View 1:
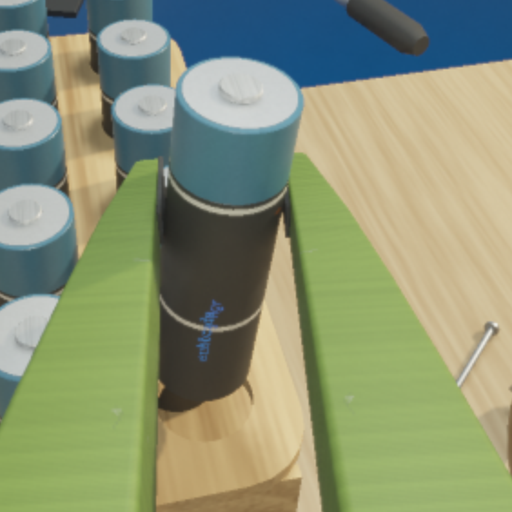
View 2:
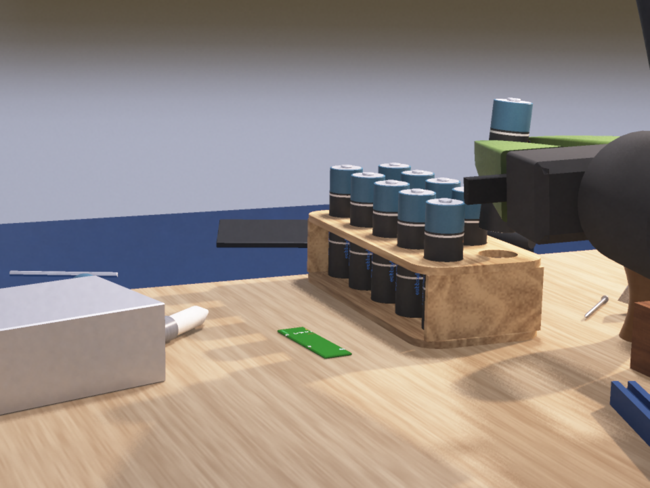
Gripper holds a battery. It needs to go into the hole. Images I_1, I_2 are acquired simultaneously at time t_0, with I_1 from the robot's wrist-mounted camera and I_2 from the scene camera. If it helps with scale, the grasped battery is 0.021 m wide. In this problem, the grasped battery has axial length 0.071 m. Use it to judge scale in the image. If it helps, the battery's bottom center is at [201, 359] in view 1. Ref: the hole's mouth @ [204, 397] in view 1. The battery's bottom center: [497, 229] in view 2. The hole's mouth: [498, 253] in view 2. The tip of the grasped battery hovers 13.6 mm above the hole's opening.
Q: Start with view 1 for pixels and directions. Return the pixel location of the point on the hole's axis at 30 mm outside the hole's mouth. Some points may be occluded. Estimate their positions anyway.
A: [206, 308]

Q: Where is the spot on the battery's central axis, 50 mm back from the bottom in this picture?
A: [226, 183]

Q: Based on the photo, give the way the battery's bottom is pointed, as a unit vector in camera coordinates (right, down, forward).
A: [-0.12, 0.78, 0.62]

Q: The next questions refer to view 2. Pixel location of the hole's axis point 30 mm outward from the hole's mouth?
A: [500, 199]

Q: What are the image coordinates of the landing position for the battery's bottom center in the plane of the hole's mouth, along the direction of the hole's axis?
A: [496, 253]

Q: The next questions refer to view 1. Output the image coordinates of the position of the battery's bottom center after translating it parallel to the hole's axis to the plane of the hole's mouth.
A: [200, 397]

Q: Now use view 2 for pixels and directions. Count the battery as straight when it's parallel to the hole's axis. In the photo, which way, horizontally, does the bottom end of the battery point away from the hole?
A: Left

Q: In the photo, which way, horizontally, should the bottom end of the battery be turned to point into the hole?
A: Right

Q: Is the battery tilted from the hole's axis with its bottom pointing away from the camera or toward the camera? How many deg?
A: Toward, 2°

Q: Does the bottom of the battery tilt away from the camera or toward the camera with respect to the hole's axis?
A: Toward

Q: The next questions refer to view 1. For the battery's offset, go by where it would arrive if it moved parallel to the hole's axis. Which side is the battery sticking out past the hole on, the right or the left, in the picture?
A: left

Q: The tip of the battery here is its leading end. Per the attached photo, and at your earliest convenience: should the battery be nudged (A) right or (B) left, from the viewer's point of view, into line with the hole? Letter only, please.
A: A
